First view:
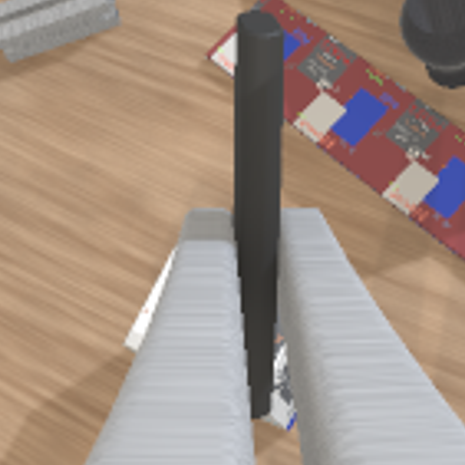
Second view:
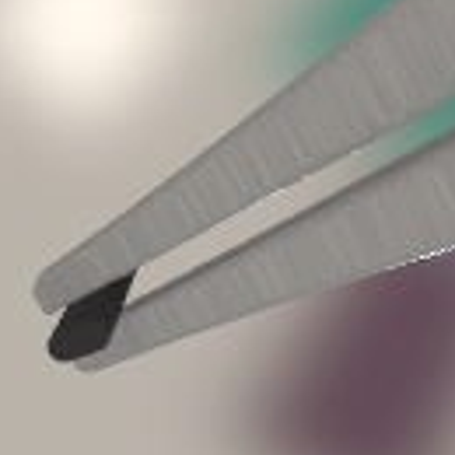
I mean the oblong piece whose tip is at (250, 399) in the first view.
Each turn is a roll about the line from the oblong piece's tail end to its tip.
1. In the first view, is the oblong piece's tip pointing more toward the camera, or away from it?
Away
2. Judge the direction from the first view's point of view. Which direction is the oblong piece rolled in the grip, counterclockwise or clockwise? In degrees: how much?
7° counterclockwise
